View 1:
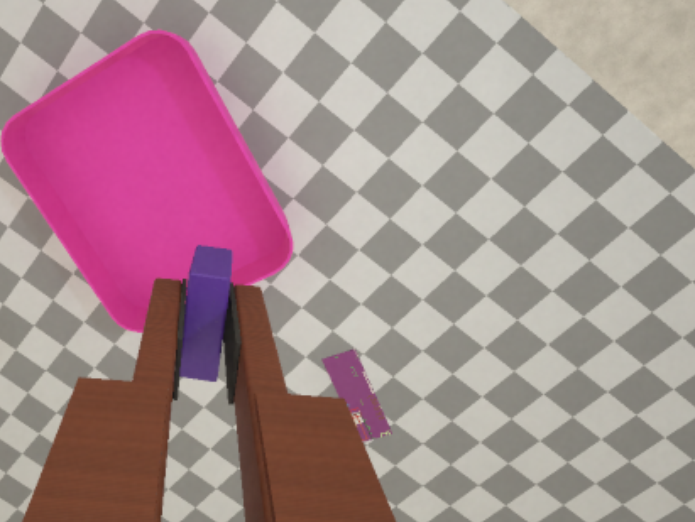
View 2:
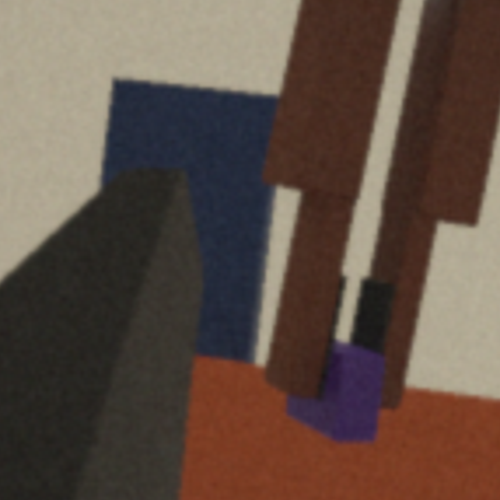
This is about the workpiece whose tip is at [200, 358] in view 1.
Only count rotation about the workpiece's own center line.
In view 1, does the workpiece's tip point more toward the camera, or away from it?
Away
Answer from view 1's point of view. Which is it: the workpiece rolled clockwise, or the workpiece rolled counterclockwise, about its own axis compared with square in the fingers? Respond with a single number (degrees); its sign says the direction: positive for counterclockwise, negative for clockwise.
-5
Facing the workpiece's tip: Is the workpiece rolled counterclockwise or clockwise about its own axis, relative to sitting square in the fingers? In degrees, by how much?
5 deg counterclockwise
